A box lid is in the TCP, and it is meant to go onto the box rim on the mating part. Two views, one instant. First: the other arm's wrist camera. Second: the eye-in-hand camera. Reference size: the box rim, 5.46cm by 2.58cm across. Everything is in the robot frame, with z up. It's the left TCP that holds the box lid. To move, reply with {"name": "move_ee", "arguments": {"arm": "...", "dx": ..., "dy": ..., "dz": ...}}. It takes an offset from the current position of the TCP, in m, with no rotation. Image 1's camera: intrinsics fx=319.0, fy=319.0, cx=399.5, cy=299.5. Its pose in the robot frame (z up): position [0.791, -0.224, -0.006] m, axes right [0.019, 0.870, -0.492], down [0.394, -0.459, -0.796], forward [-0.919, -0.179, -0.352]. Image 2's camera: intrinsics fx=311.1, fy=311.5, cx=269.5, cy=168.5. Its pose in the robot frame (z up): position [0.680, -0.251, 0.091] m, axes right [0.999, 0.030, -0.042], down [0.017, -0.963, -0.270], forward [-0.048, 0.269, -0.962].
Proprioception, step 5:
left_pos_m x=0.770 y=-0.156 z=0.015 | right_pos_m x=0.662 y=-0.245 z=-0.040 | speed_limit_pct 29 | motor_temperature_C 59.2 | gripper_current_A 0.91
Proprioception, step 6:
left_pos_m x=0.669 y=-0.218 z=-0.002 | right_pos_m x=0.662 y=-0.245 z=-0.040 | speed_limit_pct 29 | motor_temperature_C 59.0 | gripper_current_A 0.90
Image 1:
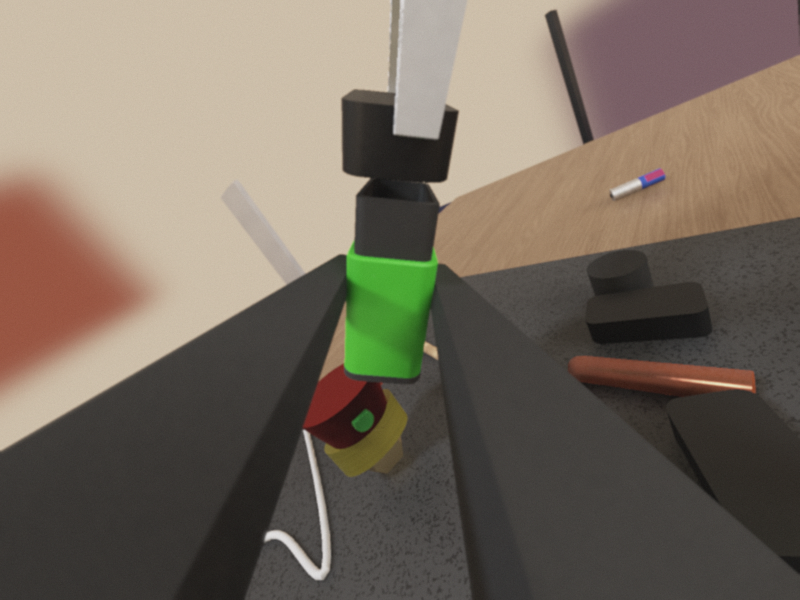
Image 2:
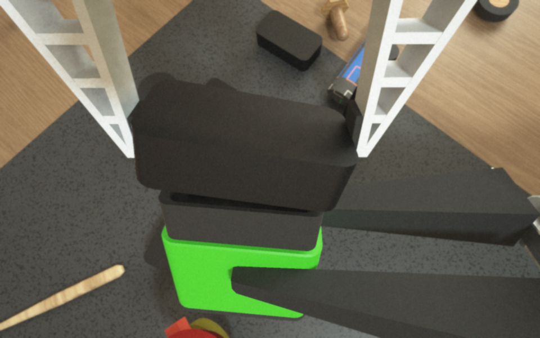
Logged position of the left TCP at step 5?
x=0.770 y=-0.156 z=0.015
